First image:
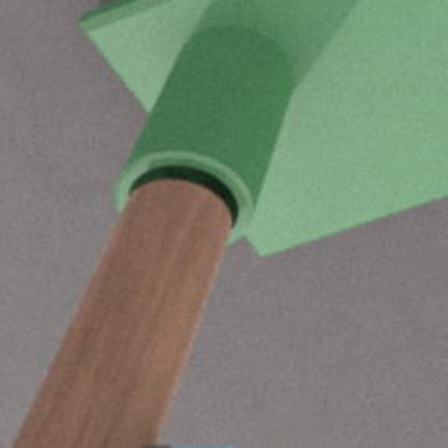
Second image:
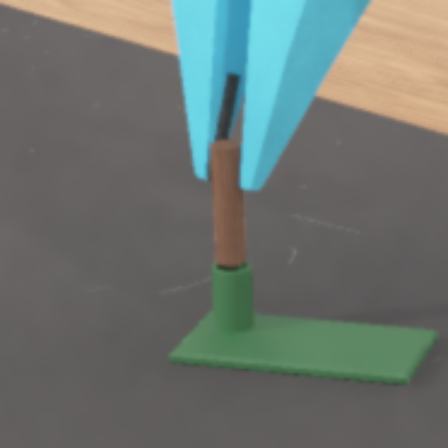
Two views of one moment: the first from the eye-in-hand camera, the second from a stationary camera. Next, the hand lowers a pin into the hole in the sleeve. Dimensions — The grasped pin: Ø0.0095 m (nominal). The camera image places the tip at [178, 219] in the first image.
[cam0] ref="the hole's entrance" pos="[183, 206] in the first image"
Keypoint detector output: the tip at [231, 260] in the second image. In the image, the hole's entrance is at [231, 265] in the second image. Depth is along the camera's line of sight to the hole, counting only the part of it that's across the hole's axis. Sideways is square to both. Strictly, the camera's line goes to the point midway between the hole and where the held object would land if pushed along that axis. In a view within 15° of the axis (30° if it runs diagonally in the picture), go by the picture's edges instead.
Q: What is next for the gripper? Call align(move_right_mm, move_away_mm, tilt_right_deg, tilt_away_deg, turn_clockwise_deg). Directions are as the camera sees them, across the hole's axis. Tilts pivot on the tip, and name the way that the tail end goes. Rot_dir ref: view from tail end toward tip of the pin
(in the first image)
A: align(0.0, 0.0, 0, 0, 0)
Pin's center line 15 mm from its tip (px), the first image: [123, 355]
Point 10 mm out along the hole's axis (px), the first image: [149, 290]
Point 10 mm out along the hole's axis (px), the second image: [230, 234]
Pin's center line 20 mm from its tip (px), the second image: [228, 198]
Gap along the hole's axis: 2 mm
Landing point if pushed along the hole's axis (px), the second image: [231, 265]
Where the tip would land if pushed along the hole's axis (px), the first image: [183, 206]
